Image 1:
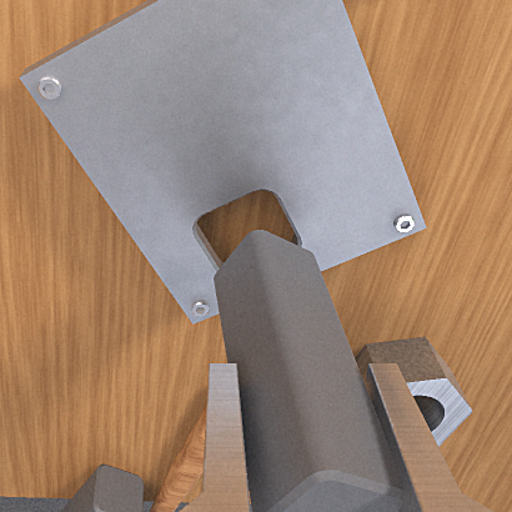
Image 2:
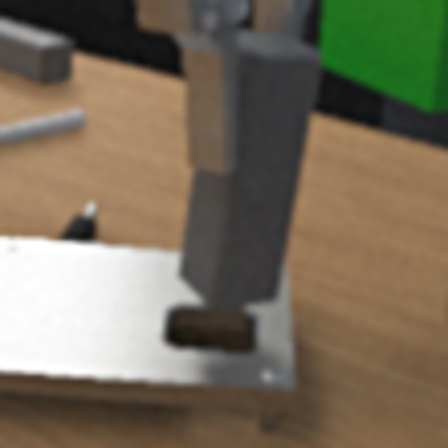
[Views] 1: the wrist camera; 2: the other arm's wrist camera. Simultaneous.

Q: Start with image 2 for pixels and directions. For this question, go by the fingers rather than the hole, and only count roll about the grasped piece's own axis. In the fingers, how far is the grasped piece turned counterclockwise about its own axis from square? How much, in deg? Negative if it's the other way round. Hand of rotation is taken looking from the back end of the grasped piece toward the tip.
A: -31

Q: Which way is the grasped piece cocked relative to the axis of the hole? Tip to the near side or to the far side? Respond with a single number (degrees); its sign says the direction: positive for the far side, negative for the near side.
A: -1

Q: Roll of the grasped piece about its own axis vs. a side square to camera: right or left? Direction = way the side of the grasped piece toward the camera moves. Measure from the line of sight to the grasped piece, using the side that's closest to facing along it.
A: right

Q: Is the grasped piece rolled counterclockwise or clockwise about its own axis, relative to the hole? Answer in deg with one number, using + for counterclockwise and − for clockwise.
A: 31

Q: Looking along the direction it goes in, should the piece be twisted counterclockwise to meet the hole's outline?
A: No.

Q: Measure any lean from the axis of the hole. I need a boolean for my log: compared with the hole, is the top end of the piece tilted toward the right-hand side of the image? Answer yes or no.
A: yes

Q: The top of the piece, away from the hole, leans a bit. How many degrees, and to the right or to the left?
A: 5° to the right

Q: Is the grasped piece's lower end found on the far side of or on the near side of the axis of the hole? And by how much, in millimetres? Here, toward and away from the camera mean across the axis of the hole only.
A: 1.8 mm to the far side
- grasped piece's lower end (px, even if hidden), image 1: [263, 266]
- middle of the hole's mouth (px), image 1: [247, 237]
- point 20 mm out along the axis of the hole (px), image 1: [256, 280]
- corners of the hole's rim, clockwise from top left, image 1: [189, 223], [270, 186], [304, 251], [227, 283]
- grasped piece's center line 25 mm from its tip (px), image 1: [281, 333]
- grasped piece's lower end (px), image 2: [227, 289]
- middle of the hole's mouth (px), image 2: [212, 327]
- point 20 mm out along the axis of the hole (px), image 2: [216, 263]
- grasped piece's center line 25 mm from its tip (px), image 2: [240, 206]
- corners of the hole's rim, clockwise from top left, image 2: [169, 303], [257, 309], [257, 353], [163, 347]
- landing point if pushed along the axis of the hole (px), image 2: [224, 325]
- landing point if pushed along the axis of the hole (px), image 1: [258, 243]
